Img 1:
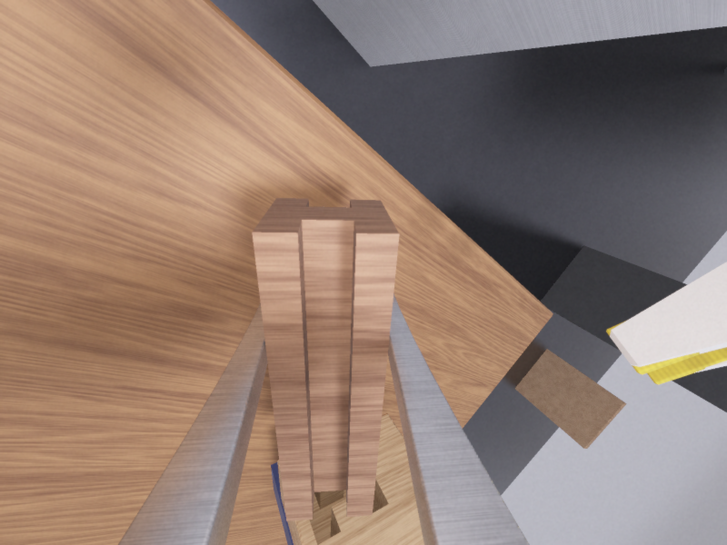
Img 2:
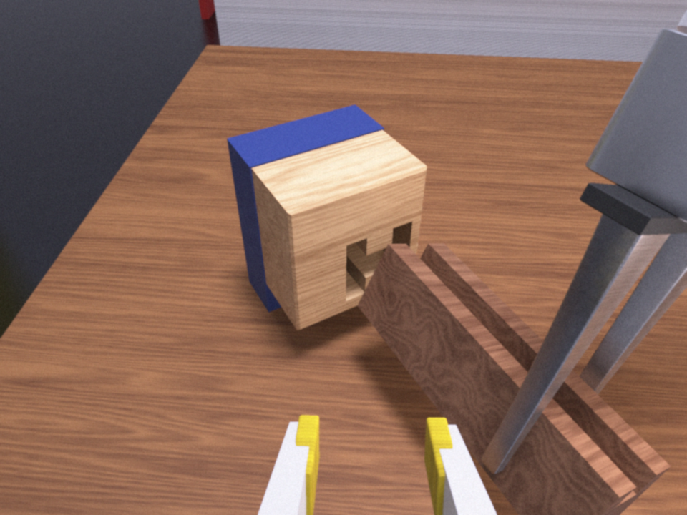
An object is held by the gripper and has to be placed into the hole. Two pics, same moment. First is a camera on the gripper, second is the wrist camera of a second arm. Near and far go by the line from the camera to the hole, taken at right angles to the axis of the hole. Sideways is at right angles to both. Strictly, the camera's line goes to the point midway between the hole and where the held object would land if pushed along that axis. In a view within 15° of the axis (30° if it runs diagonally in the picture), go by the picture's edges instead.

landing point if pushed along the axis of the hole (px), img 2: [386, 258]

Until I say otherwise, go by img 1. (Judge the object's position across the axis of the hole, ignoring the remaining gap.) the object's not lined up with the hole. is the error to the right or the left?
to the left

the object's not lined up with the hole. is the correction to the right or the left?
to the right

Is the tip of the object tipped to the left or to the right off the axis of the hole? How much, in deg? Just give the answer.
1 degree right

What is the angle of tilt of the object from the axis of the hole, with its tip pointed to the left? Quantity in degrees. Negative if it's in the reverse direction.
-1
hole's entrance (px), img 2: [378, 261]

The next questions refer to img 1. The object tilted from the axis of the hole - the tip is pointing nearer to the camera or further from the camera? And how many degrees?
2 degrees nearer

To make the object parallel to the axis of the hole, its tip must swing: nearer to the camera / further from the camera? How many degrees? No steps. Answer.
2 degrees further

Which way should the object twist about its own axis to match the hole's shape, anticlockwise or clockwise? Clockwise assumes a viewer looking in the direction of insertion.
anticlockwise

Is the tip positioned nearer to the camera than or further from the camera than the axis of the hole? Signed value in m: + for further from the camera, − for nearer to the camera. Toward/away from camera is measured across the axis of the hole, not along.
-0.0022
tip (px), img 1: [330, 474]
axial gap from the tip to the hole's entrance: 0.0138 m
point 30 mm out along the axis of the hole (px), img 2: [409, 296]
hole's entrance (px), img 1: [339, 485]
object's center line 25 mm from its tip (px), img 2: [428, 305]
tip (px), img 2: [401, 274]
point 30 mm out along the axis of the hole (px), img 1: [340, 452]
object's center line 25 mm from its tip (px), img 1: [330, 444]
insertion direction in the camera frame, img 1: [-0.07, 0.88, 0.47]
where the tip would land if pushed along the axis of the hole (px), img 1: [329, 489]
